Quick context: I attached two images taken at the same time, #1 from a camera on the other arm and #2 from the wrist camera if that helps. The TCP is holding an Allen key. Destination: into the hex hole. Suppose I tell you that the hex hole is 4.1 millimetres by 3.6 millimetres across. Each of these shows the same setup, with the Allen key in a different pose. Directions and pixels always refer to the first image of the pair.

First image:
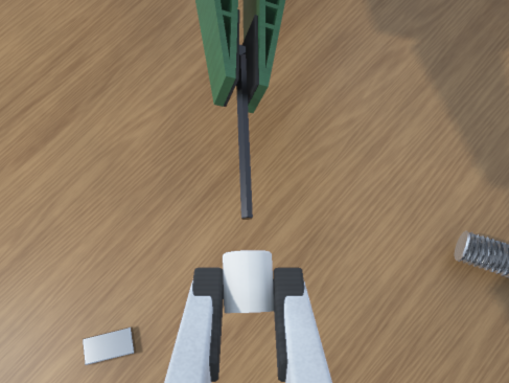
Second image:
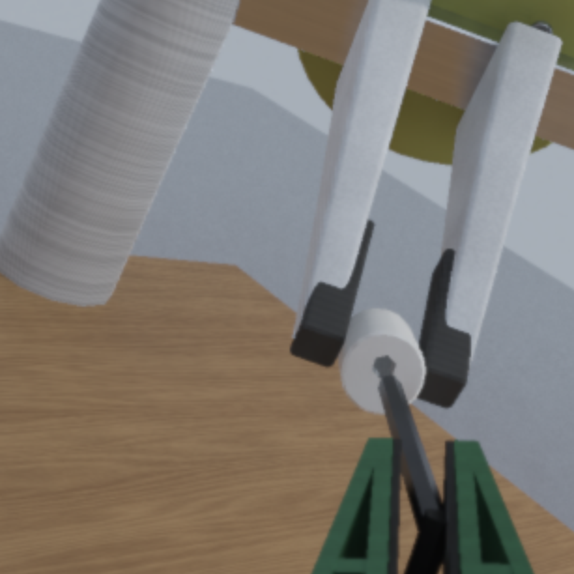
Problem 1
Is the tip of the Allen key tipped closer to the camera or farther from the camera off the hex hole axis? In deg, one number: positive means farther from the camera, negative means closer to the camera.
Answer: 0
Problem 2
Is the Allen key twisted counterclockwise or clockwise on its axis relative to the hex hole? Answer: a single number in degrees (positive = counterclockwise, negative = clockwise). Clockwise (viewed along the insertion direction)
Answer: 0
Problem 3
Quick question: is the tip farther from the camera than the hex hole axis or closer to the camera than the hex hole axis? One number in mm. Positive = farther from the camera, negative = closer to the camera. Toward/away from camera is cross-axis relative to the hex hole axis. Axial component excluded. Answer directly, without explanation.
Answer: 0
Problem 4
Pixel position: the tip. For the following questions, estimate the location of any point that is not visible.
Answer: (247, 218)
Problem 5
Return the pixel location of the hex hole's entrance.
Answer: (248, 252)
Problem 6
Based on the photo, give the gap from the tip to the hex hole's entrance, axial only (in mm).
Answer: 10 mm

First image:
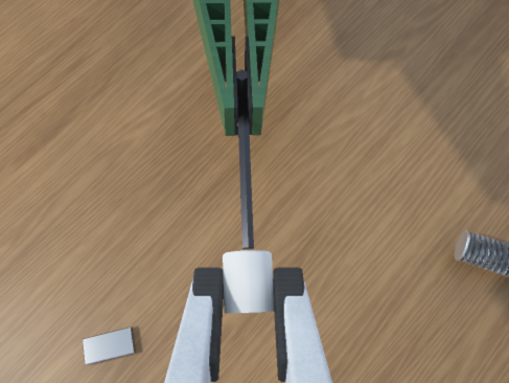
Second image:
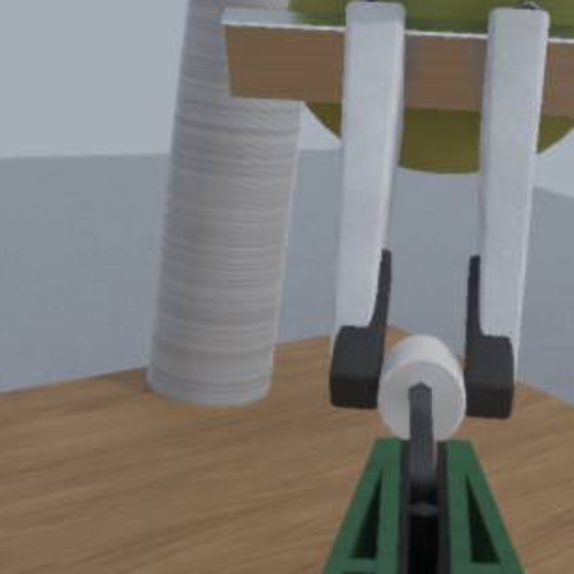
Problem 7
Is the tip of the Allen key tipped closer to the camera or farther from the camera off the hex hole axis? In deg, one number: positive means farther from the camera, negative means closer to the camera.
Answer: 0
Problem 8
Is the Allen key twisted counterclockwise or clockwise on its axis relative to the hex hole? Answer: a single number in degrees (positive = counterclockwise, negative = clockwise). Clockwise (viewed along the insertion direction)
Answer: 0
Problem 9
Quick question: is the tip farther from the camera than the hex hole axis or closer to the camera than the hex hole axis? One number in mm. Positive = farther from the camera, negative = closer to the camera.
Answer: 0
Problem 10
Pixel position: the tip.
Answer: (248, 248)
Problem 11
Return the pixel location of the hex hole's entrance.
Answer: (248, 252)
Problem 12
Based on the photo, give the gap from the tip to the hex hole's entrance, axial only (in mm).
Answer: 1 mm

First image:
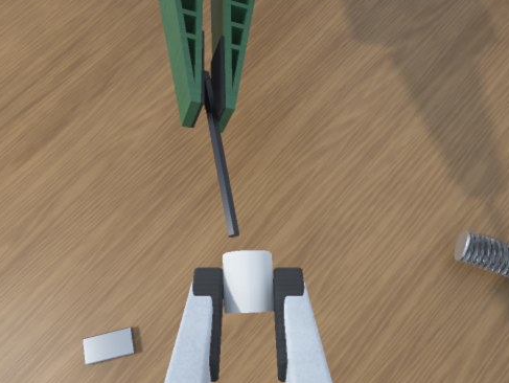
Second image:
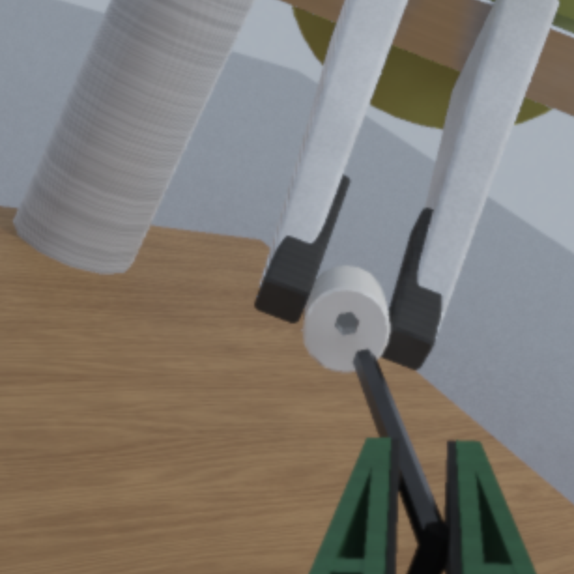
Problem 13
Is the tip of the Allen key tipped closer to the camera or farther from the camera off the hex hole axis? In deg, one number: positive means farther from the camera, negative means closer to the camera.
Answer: -3
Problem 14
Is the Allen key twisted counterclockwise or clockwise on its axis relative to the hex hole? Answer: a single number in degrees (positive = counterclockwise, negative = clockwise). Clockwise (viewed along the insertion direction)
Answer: 0
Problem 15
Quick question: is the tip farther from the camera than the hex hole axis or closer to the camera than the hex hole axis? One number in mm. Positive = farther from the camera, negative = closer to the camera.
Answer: +3
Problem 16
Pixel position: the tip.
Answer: (234, 236)
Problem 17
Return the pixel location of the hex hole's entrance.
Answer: (248, 252)
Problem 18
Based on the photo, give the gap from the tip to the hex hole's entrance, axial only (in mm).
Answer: 5 mm

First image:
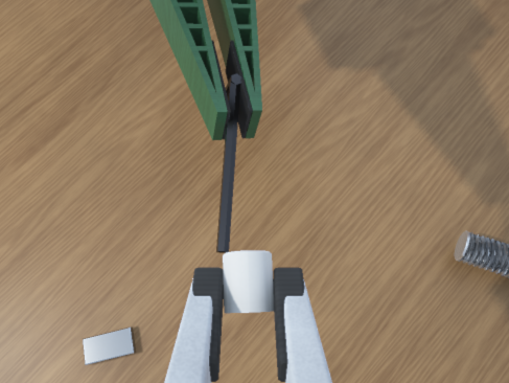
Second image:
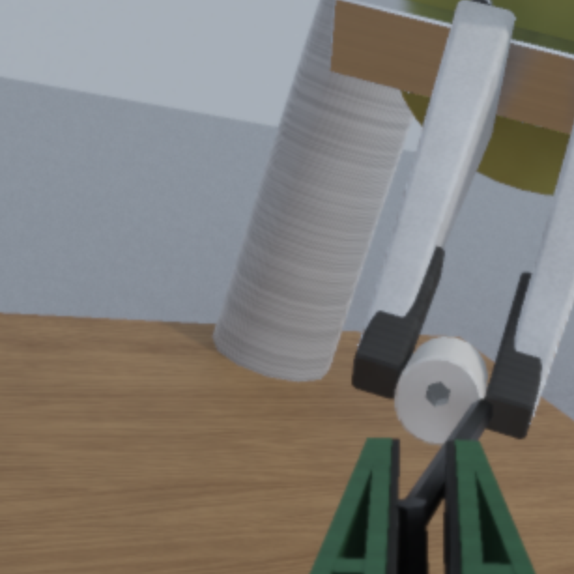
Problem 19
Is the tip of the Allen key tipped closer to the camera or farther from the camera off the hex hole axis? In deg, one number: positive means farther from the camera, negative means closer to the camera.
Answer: 0
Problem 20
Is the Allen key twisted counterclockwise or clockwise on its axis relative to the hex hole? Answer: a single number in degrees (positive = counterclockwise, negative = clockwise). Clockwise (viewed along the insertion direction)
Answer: +15
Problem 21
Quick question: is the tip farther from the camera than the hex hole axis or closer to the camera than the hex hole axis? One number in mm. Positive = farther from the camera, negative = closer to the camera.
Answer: 0
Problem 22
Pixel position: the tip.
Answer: (222, 252)
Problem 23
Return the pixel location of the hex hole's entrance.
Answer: (248, 252)
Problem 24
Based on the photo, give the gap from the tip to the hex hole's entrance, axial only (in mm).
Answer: 0 mm
